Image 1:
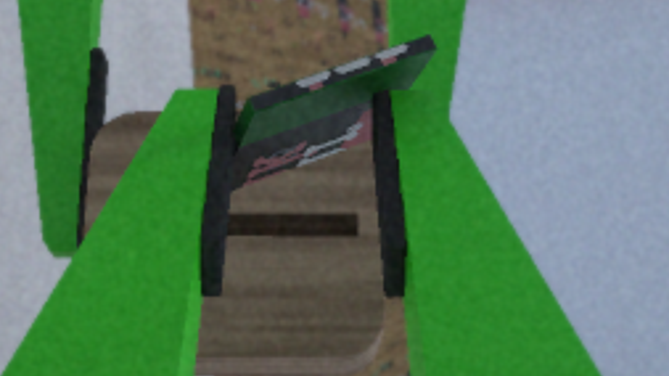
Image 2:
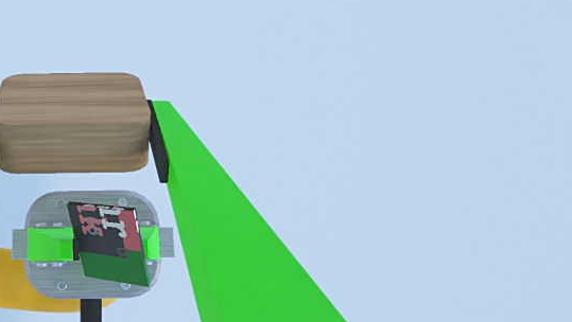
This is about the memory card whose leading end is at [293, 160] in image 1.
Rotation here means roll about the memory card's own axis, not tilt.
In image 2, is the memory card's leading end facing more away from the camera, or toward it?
toward

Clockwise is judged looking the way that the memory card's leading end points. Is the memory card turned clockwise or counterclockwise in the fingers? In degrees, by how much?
counterclockwise, 24°

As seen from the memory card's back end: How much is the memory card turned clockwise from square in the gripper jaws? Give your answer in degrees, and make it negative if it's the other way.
-24

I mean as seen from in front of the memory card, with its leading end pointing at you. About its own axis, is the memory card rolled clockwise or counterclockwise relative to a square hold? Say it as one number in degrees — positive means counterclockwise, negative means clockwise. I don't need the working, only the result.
-24

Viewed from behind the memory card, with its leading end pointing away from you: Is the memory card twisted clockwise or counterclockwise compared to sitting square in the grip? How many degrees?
counterclockwise, 24°
